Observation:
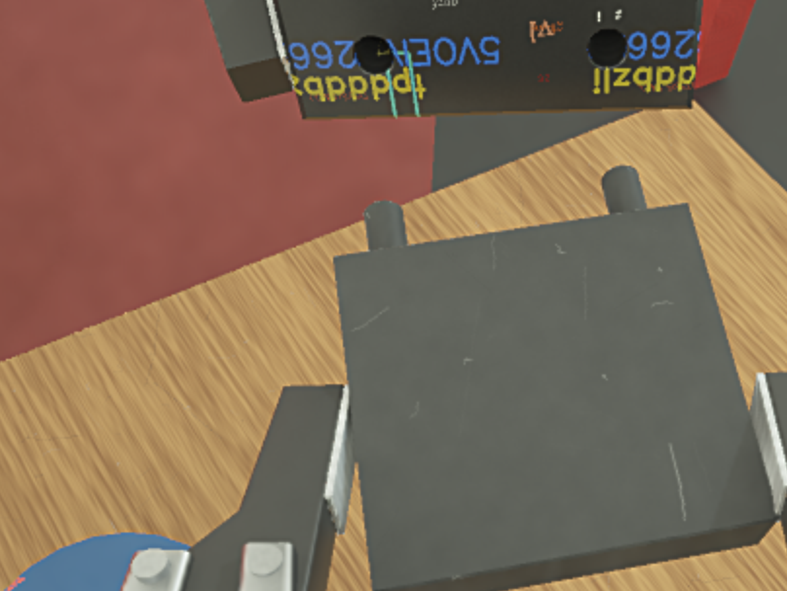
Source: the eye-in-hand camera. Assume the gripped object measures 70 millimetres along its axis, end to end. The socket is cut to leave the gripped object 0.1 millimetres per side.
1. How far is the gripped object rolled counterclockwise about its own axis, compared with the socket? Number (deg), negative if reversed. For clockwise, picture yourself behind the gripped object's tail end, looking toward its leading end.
0
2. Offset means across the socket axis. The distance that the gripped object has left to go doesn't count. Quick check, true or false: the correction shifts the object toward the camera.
True
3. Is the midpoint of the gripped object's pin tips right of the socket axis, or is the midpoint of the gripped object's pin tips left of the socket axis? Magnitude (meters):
Right, 0.003 m
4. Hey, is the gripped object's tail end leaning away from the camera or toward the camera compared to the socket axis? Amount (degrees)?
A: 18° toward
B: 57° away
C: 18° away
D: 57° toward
C
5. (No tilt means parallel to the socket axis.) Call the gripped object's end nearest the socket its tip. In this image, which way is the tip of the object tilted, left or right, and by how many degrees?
Left, 11 degrees
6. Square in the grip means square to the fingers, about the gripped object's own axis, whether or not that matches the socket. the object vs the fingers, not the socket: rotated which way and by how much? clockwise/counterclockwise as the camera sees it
clockwise, 2°
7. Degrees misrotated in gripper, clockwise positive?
+2°
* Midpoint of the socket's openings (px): [490, 52]
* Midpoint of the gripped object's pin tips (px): [502, 192]
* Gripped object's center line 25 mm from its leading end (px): [526, 313]
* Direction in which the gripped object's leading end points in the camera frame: [-0.19, -0.91, 0.36]
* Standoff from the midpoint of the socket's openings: 0.022 m
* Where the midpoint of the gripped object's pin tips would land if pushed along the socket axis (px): [504, 125]
